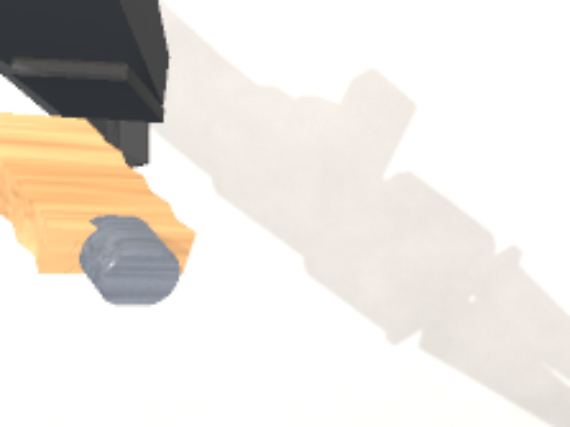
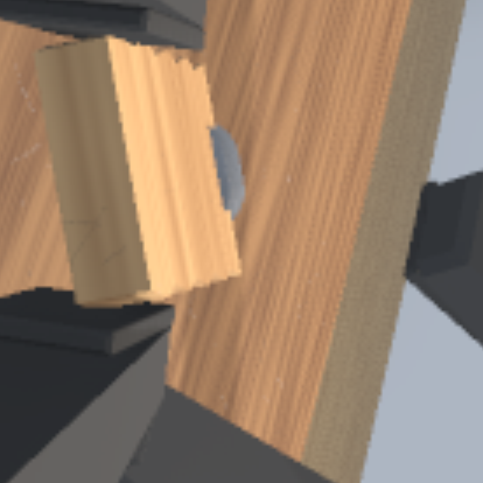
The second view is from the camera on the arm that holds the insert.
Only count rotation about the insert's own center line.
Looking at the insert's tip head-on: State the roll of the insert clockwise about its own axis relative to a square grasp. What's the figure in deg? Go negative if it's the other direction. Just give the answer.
17.1
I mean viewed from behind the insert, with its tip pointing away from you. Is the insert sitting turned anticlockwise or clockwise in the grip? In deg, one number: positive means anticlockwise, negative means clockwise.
17.1
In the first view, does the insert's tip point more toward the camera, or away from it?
toward
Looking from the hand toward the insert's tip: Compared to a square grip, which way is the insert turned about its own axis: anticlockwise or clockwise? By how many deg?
17.1° anticlockwise
